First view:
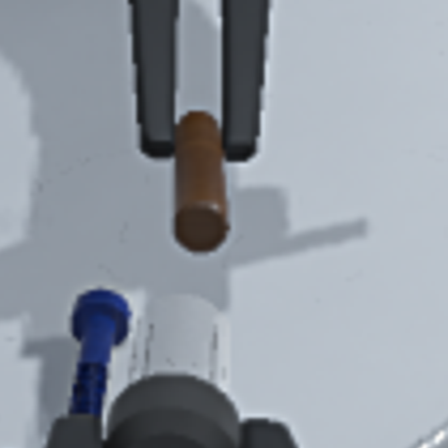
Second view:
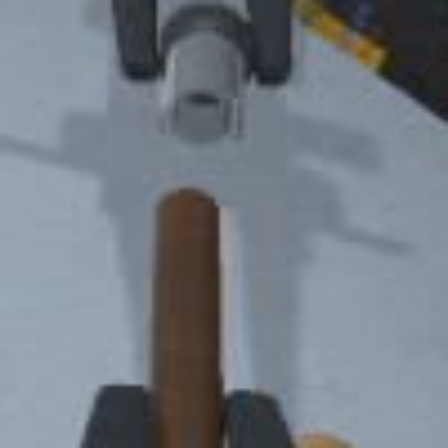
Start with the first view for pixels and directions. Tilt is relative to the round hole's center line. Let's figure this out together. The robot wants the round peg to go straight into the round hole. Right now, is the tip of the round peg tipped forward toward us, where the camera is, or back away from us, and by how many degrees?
Forward toward us, 7.1 degrees.

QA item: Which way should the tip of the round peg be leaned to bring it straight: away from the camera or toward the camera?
The tip should be leaned 7.1° away from the camera.

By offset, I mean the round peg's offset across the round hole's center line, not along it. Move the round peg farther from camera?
Yes

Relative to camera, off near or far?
Near

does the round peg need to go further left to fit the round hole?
yes

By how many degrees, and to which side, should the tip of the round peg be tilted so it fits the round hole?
2.2° to the left

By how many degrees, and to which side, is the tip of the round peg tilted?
2.2° to the right

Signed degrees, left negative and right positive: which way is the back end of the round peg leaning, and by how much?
-2.2°
